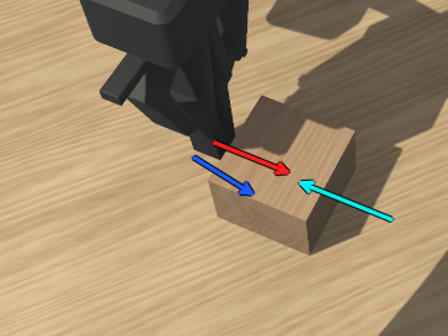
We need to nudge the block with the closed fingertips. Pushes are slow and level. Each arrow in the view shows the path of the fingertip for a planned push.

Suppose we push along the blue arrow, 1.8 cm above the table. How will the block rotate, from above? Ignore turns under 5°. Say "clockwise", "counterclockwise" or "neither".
counterclockwise

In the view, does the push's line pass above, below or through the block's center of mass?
Below it

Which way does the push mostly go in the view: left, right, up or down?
right
